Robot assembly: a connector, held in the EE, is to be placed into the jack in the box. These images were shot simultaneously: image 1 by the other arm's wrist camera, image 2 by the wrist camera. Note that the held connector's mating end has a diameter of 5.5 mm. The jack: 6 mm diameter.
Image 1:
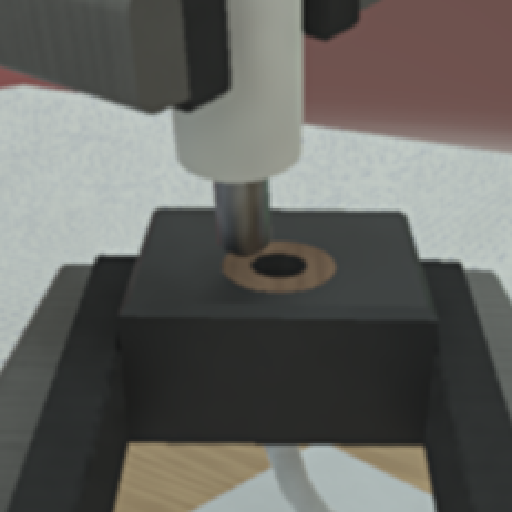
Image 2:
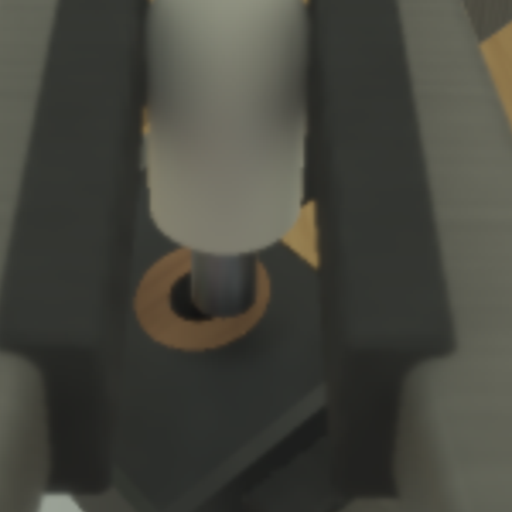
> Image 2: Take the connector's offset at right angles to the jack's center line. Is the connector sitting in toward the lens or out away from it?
in
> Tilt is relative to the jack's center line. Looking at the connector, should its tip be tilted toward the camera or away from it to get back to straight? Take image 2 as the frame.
away
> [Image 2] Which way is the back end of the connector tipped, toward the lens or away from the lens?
Away from the lens
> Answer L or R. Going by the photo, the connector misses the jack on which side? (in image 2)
R
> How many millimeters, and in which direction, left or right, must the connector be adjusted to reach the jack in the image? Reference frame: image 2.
1.7 mm, left
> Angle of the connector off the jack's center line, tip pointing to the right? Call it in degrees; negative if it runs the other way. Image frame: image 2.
-9
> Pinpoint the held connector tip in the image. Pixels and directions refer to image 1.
[244, 246]
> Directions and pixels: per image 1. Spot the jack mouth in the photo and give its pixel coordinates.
[278, 265]
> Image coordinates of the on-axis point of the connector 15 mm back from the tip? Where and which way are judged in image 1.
[237, 111]
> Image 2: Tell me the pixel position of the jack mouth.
[202, 294]
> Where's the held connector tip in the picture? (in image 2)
[224, 301]
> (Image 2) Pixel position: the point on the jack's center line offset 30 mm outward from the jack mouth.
[139, 25]
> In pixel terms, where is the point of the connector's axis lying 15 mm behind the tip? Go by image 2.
[225, 162]
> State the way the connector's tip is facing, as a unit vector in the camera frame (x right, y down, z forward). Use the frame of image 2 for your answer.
[-0.01, 0.84, 0.55]
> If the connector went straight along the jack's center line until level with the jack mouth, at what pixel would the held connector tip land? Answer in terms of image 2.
[227, 317]
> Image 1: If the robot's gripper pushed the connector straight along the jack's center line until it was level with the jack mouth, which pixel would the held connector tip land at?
[244, 265]
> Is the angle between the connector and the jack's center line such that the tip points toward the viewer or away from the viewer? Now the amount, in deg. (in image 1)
10 deg away
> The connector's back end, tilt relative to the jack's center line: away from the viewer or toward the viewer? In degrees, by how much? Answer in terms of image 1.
10 deg toward
